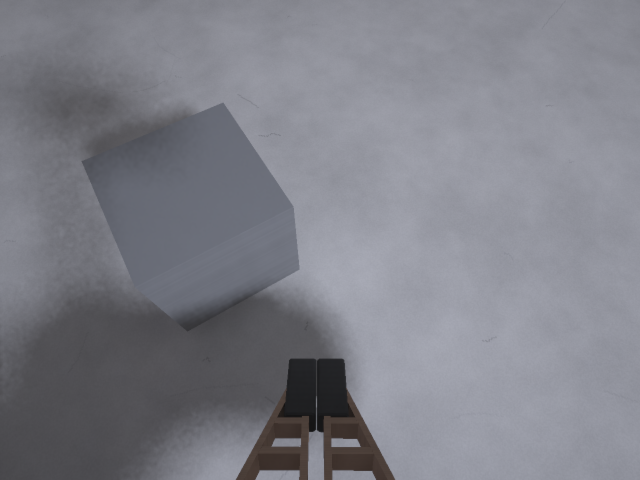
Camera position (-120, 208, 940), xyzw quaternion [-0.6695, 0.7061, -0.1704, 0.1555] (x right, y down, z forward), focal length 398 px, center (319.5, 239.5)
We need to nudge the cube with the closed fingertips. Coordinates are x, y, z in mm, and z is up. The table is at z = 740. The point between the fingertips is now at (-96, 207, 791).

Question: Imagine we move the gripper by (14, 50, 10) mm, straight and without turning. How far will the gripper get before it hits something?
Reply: All the way

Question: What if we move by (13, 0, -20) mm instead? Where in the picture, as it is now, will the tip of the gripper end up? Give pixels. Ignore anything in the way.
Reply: (315, 342)

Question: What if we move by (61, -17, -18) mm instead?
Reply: (346, 237)
